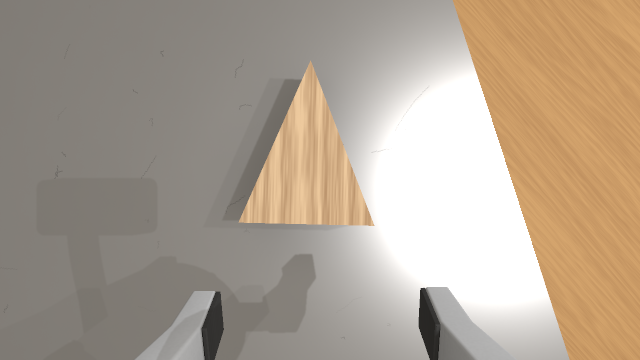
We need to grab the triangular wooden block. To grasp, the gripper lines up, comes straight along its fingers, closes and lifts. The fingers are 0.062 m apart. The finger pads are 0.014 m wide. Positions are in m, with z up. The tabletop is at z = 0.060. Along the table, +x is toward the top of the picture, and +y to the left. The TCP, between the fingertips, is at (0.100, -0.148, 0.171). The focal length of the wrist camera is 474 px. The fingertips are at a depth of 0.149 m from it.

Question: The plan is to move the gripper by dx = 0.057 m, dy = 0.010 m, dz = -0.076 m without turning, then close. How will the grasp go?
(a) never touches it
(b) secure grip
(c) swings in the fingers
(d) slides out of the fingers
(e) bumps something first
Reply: b

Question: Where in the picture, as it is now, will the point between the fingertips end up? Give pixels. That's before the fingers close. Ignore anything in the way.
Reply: (299, 151)
